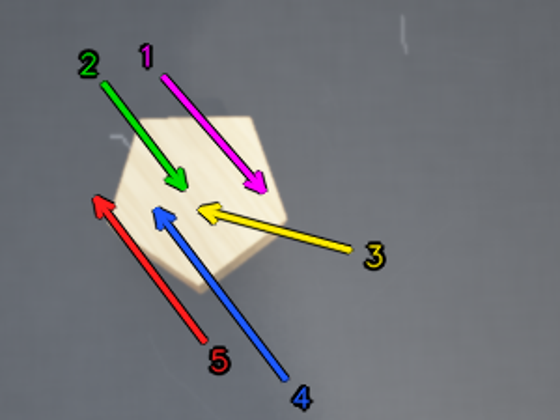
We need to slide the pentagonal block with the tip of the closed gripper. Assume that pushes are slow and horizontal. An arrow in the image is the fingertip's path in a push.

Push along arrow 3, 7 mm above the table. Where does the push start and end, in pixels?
From [349, 249] to [201, 209]

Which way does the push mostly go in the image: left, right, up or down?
left

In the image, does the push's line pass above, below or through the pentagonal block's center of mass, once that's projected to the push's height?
Through it

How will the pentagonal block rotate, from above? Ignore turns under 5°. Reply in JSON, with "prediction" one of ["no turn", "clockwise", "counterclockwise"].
{"prediction": "no turn"}
